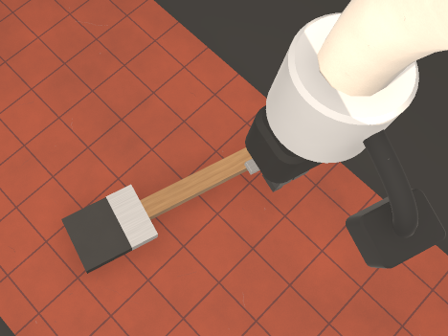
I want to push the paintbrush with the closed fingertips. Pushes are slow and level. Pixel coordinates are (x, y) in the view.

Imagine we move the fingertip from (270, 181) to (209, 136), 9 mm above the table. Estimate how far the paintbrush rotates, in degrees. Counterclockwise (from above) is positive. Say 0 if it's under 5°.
25
